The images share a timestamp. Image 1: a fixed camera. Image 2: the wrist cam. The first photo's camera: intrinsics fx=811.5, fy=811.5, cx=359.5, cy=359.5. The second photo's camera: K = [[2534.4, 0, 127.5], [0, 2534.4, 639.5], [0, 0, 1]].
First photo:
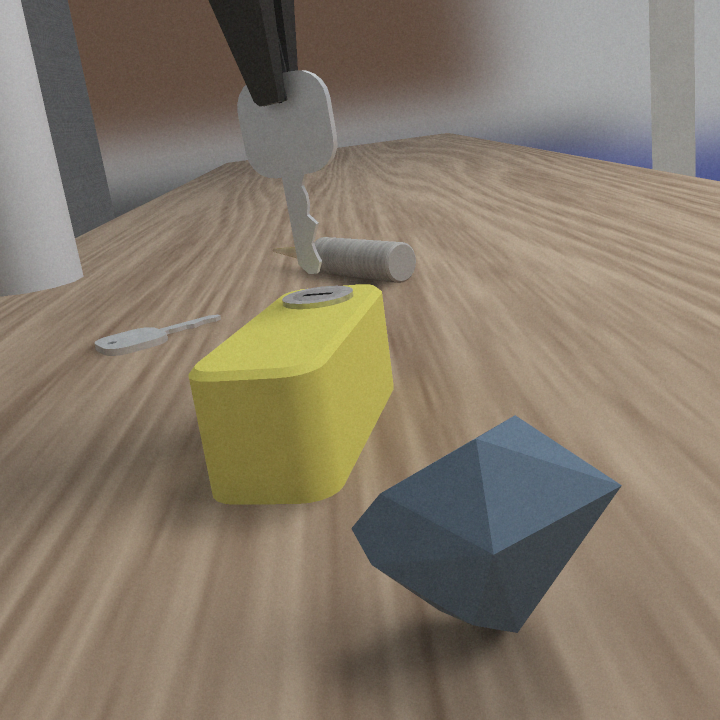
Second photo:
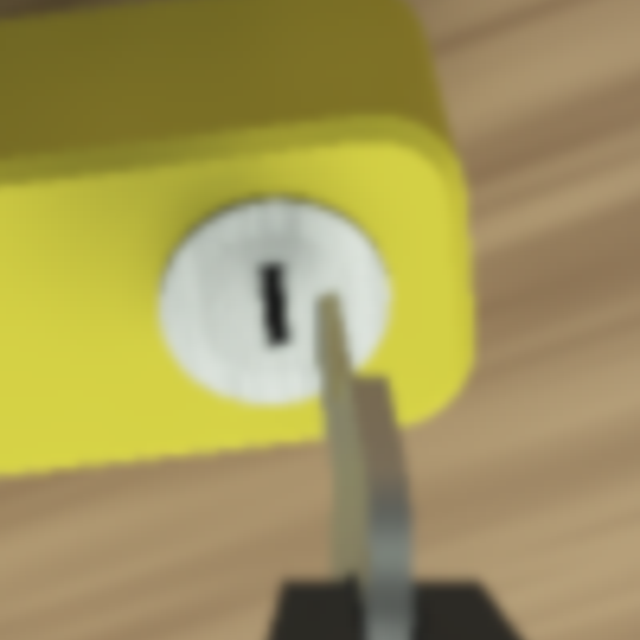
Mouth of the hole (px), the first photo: (317, 294)
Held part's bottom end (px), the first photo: (314, 273)
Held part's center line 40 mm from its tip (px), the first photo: (286, 125)
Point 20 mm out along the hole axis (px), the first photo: (306, 221)
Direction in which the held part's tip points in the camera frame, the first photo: [0.17, 0.95, 0.28]
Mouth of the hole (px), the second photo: (274, 305)
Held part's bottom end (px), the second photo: (323, 318)
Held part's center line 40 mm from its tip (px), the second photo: (367, 582)
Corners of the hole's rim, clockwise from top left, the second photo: (256, 264), (283, 261), (292, 345), (266, 348)
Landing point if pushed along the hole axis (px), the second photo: (319, 287)
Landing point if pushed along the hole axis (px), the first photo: (317, 291)
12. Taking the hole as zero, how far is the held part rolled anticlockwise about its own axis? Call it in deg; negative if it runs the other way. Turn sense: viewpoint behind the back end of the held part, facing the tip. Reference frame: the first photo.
-7
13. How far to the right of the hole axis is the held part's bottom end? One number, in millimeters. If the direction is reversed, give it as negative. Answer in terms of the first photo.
0.0
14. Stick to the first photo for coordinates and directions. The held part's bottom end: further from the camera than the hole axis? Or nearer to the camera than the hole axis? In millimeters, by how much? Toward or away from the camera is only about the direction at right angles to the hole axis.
Further, 4.1 mm
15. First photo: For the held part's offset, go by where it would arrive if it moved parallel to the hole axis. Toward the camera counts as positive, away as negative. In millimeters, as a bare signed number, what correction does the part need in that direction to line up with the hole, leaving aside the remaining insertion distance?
4.1
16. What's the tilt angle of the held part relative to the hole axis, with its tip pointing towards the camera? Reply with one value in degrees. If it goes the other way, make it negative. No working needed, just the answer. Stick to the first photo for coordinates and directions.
1
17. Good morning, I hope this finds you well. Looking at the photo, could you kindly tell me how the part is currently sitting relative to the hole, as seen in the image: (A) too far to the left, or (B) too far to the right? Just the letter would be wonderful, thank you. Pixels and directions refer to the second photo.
B
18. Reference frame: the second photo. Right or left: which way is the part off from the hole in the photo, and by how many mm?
Right, 4.0 mm
